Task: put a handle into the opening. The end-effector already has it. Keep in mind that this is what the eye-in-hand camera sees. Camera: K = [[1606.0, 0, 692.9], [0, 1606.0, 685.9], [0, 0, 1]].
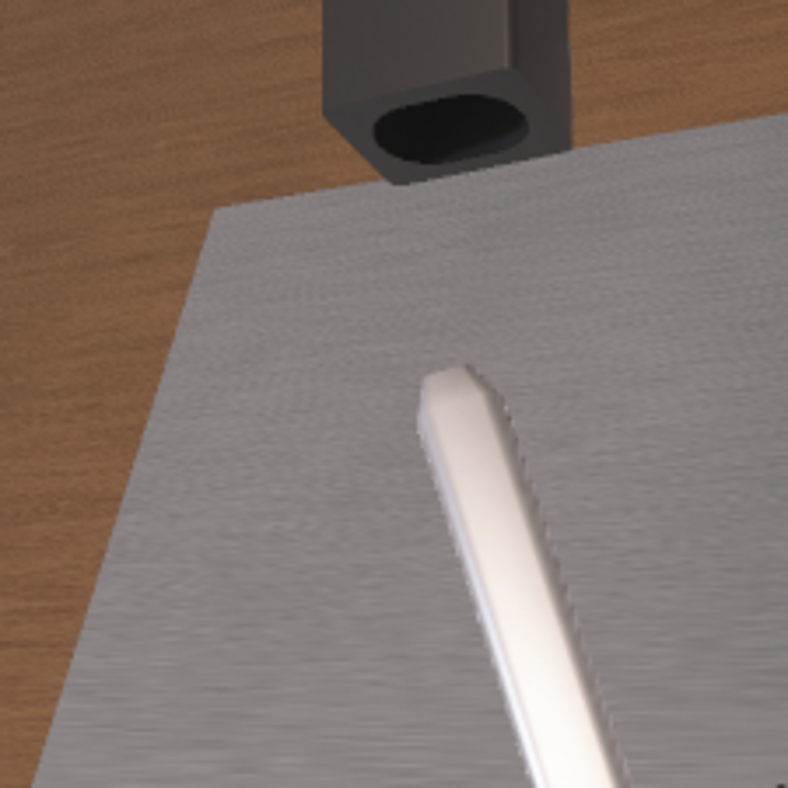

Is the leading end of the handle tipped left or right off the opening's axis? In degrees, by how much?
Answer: Left, 15.1°
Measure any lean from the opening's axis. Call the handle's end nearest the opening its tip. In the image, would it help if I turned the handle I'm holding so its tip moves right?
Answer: Yes
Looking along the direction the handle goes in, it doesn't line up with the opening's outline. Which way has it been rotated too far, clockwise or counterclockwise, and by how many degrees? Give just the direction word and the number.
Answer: clockwise 17.9
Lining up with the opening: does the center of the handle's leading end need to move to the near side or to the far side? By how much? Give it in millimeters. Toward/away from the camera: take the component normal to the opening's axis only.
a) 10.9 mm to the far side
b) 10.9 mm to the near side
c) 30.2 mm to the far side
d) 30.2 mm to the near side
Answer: b
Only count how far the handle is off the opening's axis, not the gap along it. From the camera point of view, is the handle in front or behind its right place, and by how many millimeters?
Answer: Behind, 10.9 mm
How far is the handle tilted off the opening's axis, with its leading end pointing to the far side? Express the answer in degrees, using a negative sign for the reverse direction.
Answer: 7.7
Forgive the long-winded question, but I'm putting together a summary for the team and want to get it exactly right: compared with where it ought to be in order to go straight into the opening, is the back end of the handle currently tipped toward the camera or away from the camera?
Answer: Toward
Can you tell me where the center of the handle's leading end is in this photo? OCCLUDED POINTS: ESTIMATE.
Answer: [448, 376]
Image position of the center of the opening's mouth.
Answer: [450, 130]
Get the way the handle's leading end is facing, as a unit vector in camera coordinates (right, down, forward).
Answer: [-0.32, -0.91, 0.28]
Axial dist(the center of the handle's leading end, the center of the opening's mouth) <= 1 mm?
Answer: No
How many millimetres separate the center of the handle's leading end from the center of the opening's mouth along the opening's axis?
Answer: 19.1 mm
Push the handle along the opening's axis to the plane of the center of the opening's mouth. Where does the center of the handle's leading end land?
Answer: [445, 191]
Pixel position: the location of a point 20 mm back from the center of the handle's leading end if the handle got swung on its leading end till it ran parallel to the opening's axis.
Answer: [451, 580]
